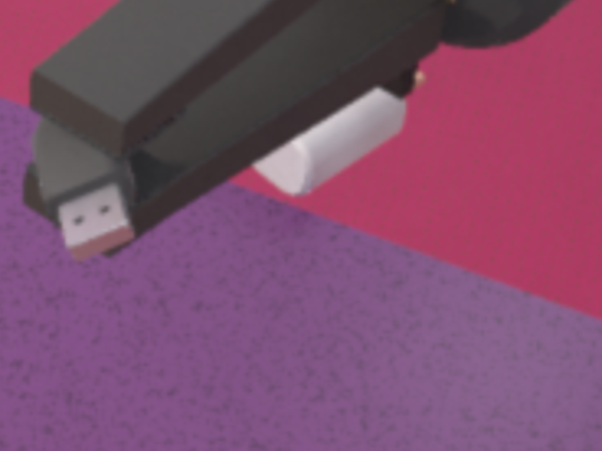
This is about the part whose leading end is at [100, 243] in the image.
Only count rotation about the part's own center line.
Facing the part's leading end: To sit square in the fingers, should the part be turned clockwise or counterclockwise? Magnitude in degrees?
26 degrees clockwise

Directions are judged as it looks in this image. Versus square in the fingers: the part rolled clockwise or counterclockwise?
Counterclockwise
